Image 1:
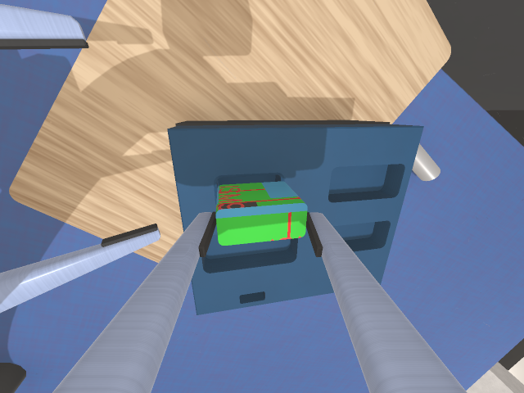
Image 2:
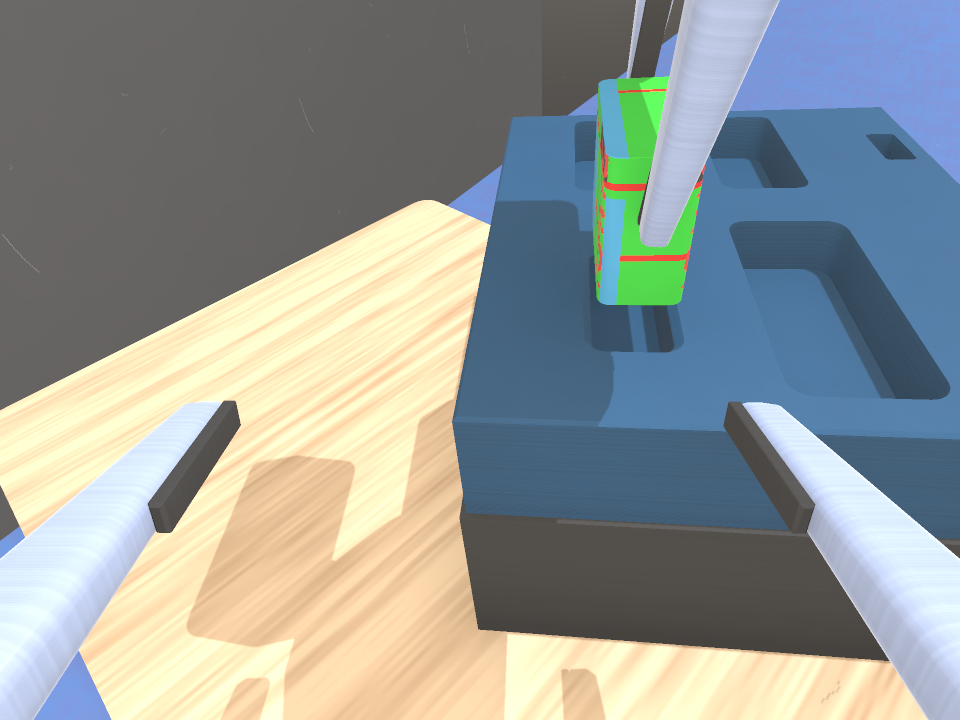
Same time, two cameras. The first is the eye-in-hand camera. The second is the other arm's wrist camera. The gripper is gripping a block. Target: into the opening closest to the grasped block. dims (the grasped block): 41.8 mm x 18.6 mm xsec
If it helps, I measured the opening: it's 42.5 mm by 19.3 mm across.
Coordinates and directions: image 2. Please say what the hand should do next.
It's lined up and straight, so slide it straight in.
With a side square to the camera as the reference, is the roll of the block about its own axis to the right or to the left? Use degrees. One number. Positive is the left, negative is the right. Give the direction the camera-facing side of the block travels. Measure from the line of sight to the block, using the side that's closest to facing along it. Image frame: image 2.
-7.5
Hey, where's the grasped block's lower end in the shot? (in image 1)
(253, 197)
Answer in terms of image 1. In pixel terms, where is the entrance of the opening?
(250, 190)
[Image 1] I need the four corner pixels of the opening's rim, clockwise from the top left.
(216, 178), (281, 175), (280, 201), (218, 206)
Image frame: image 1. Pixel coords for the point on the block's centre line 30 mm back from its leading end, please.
(261, 220)
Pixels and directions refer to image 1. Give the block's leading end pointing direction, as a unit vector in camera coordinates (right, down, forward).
[-0.18, -0.36, 0.92]
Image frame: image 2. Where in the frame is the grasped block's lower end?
(632, 252)
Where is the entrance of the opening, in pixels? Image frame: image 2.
(628, 292)
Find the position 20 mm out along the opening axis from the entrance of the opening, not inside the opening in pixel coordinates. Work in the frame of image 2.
(635, 223)
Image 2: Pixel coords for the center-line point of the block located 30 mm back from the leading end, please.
(644, 133)
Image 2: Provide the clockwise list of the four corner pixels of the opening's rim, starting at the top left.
(588, 248), (657, 248), (676, 347), (592, 345)
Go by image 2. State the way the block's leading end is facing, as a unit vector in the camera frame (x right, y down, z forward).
[0.07, 0.73, 0.68]
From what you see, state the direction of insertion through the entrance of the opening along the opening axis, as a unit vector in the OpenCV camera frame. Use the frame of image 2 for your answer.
[0.07, 0.74, 0.66]
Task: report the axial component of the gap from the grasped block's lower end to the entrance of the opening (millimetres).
12.0 mm
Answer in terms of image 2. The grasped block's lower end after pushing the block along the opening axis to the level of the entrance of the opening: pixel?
(628, 292)
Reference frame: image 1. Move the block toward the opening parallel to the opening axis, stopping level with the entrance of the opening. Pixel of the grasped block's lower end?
(250, 190)
